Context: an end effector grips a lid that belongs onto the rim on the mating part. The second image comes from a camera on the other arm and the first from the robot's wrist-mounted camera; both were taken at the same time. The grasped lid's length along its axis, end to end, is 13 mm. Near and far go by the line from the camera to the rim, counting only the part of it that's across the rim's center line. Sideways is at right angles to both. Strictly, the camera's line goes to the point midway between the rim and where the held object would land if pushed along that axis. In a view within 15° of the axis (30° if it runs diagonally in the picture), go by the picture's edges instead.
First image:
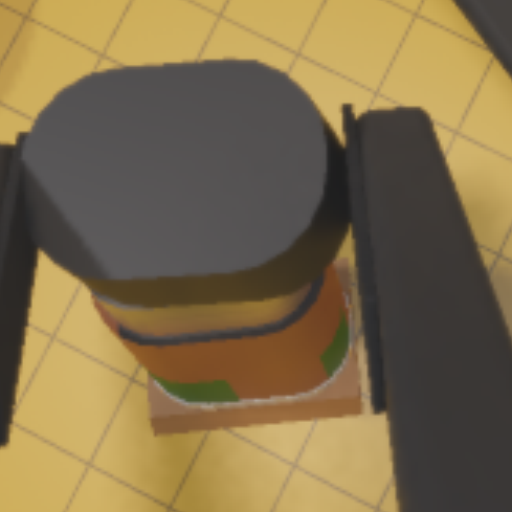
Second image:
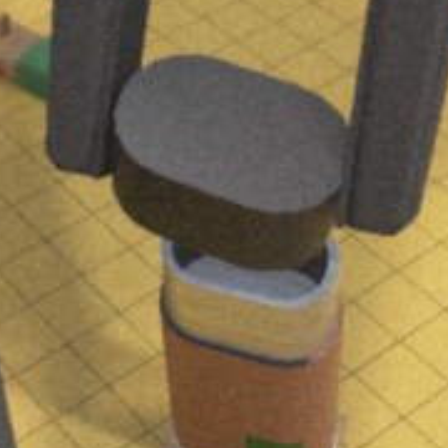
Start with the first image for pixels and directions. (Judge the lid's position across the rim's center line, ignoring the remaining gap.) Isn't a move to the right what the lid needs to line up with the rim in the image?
No

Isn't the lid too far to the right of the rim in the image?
Yes

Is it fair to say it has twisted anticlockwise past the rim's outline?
No

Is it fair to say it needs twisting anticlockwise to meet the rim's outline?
Yes

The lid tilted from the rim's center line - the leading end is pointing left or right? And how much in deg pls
6 degrees right

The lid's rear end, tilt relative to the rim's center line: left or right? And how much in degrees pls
6 degrees left

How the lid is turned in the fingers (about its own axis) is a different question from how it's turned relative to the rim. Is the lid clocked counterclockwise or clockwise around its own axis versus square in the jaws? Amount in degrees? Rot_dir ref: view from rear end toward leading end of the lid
4 degrees clockwise
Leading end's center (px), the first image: (207, 202)
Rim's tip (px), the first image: (188, 232)
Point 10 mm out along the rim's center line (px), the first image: (173, 206)
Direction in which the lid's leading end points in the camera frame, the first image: [0.19, 0.39, 0.90]
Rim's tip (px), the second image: (249, 250)
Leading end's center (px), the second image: (222, 192)
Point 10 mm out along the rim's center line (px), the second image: (248, 204)
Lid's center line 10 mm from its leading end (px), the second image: (230, 144)
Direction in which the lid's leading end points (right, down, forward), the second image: [0.03, 0.65, 0.76]
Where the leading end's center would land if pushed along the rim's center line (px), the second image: (224, 242)
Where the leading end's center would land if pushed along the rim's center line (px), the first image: (222, 231)
